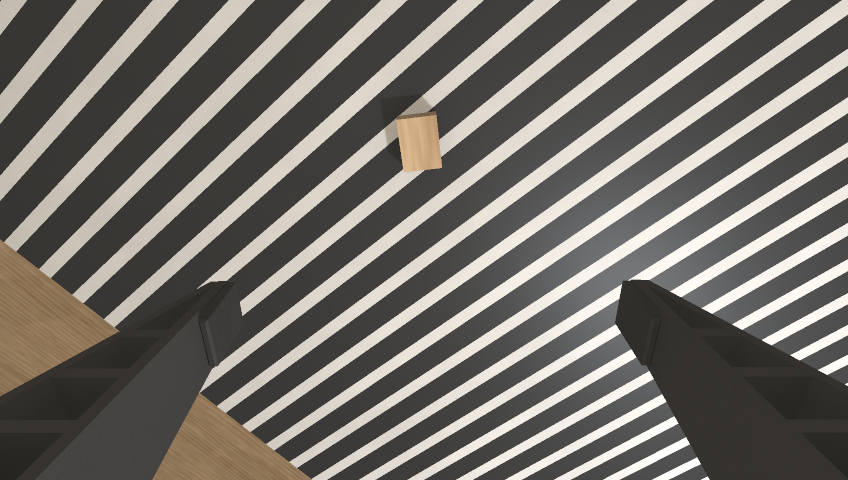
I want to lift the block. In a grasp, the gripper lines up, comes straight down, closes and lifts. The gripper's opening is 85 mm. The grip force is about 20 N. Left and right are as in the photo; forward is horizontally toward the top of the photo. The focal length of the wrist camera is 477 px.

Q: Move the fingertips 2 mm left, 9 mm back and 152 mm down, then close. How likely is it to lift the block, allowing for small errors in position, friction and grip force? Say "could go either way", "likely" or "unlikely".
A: likely

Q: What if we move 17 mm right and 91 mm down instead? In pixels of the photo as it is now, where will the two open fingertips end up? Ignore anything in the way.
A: (363, 182) and (577, 180)

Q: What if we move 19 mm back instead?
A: (253, 370) and (604, 369)

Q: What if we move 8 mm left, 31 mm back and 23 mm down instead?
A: (256, 349) and (543, 349)

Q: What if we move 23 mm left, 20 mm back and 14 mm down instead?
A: (187, 338) and (500, 337)

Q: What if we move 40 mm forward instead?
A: (207, 124) and (653, 121)

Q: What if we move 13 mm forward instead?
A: (230, 248) and (628, 247)

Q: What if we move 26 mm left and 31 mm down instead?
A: (189, 244) and (486, 243)

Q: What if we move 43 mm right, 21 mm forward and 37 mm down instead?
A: (429, 167) and (736, 165)
